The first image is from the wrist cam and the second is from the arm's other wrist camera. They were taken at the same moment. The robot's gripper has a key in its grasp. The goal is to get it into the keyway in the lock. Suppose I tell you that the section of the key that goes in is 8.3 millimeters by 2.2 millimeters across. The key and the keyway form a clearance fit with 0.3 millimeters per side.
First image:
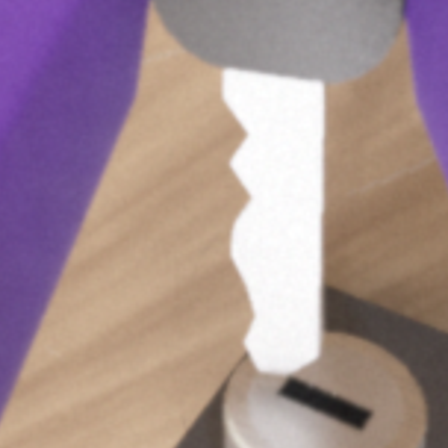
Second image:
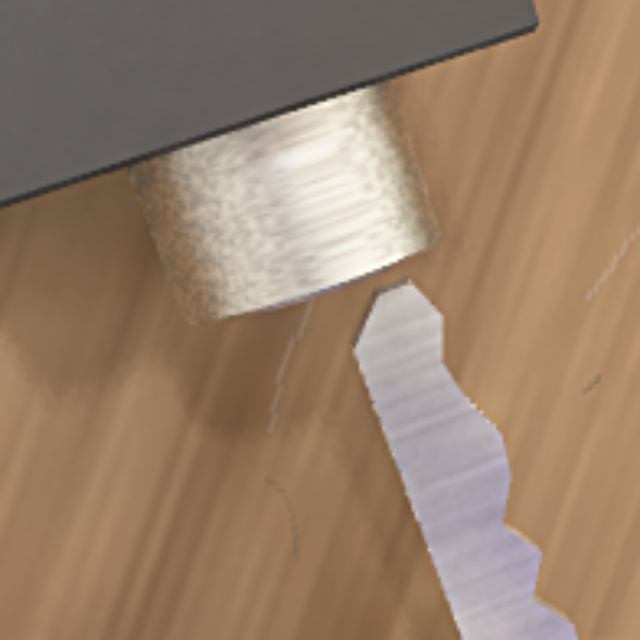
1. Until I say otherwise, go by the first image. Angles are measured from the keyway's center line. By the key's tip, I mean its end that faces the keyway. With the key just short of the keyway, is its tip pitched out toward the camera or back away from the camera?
Out toward the camera
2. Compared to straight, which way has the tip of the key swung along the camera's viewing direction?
Toward the camera
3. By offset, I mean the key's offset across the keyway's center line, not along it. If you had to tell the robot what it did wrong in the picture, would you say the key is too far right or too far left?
I'd say it's too far left.
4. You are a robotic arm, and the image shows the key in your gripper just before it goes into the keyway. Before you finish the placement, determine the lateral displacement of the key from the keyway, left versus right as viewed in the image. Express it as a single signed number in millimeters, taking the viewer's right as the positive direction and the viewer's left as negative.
-4.7 mm
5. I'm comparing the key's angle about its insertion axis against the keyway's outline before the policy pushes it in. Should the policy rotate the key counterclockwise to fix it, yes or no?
No.
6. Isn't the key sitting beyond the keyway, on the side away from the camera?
Yes
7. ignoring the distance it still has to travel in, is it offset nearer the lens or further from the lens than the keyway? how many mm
further from the lens, 2.3 mm
